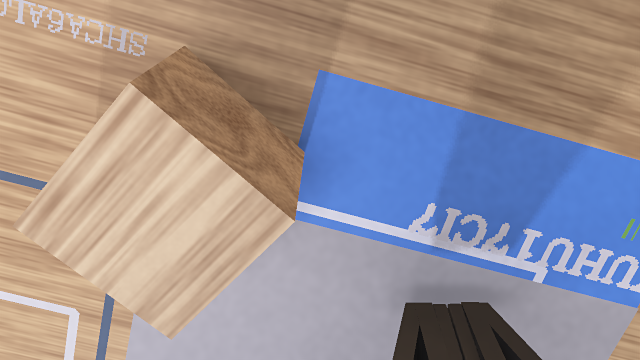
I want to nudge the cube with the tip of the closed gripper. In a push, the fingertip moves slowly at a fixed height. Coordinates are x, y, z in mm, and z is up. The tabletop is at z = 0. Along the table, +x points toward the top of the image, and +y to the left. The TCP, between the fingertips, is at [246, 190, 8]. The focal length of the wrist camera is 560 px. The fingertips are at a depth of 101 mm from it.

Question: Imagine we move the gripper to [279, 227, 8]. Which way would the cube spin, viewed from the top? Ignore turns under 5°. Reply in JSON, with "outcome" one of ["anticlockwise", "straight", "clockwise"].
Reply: {"outcome": "anticlockwise"}
